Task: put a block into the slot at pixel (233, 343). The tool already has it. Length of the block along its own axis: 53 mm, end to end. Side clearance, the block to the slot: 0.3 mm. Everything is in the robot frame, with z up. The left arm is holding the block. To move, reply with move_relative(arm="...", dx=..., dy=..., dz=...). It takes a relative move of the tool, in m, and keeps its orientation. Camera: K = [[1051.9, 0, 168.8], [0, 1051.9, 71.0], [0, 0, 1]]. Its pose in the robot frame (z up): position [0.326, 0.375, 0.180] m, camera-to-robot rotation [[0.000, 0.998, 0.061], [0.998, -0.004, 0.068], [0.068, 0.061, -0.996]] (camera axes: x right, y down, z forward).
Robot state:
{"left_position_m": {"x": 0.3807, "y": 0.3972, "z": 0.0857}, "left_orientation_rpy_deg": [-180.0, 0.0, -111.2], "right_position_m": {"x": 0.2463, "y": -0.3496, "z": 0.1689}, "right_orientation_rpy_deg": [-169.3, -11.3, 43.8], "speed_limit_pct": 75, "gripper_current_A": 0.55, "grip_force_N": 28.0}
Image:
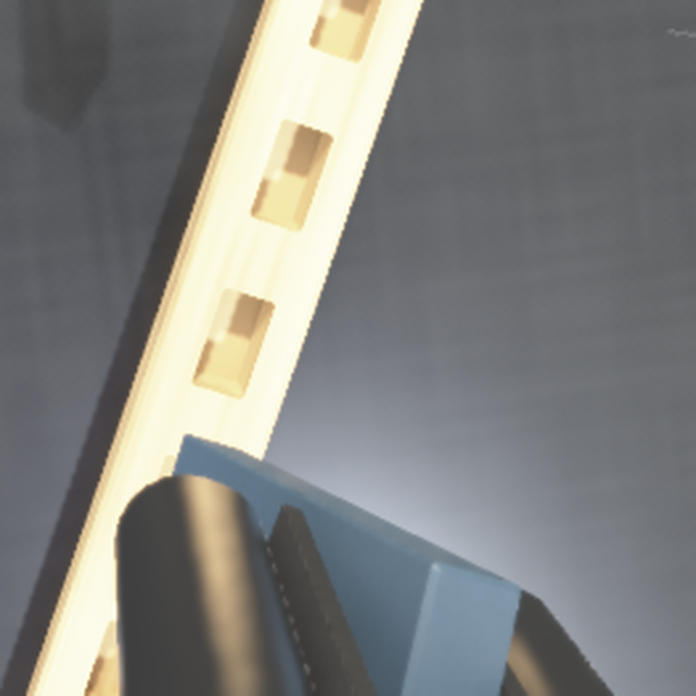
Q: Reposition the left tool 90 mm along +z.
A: move_relative(arm="left", dx=0.0000, dy=0.0000, dz=0.0900)

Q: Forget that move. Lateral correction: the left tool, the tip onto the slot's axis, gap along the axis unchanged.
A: move_relative(arm="left", dx=-0.0051, dy=0.0109, dz=0.0000)
